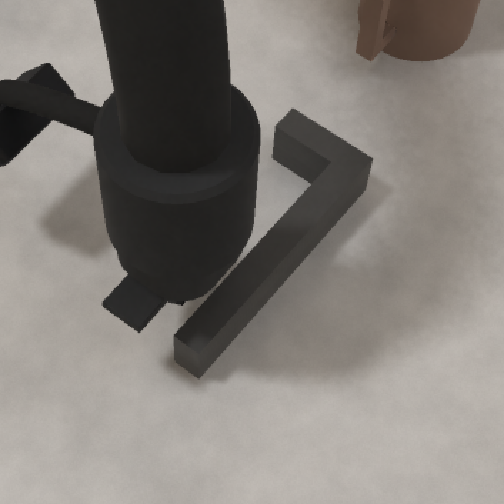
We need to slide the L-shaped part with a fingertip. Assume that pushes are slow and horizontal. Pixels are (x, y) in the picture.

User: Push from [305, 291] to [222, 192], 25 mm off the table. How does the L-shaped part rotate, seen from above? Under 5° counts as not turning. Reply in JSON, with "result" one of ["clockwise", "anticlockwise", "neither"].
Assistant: {"result": "clockwise"}
